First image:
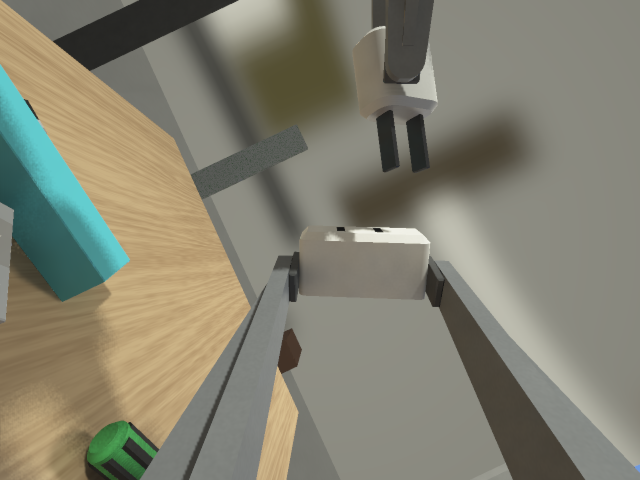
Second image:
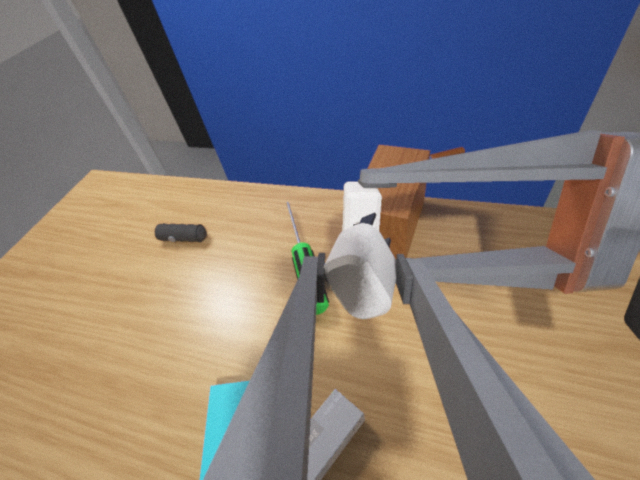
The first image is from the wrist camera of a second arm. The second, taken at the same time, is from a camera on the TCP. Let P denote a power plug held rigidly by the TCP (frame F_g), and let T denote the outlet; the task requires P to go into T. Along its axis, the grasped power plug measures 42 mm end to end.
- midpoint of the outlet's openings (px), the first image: (359, 229)
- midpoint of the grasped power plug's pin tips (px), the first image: (406, 170)
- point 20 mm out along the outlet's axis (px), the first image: (362, 170)
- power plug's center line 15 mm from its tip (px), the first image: (400, 124)
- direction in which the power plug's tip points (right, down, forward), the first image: [0.11, 0.99, -0.05]
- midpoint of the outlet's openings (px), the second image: (360, 239)
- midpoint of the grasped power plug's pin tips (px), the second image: (376, 228)
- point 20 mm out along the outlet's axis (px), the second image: (364, 257)
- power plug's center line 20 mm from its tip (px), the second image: (367, 254)
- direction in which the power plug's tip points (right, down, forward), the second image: [0.29, -0.51, 0.81]
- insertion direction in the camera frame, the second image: [0.03, -0.39, 0.92]
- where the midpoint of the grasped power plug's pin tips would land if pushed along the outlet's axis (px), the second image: (371, 212)
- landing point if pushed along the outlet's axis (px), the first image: (401, 233)

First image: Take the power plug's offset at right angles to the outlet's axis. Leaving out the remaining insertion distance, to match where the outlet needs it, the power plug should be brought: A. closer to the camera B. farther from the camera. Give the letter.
B

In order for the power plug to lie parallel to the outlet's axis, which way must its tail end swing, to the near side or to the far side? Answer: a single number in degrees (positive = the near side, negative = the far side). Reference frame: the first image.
14

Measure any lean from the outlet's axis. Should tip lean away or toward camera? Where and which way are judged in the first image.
away

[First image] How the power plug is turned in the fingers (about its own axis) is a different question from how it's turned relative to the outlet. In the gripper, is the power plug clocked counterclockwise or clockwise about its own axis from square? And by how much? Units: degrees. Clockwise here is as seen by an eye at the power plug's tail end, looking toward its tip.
counterclockwise, 33°

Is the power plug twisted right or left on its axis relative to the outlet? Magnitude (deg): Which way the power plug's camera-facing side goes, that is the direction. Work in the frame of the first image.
right, 32°
